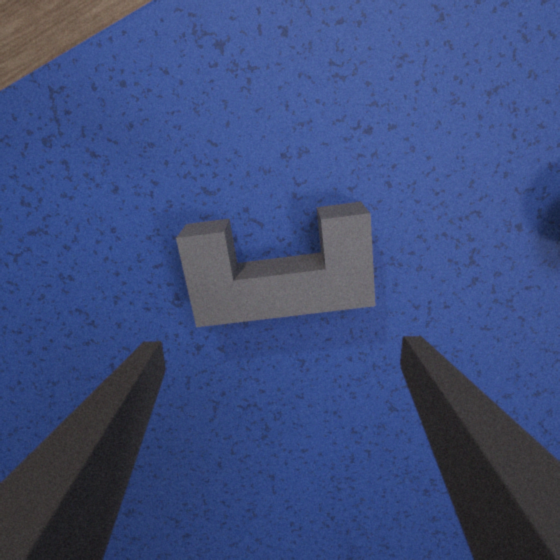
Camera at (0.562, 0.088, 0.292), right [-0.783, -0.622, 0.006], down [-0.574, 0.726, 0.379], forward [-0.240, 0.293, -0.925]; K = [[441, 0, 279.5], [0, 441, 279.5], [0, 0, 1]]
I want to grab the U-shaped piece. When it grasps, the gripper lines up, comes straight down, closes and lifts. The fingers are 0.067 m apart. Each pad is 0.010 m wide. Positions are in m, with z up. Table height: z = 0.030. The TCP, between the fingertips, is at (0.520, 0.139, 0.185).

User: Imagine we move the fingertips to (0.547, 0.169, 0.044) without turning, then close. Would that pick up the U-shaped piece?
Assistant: Yes.
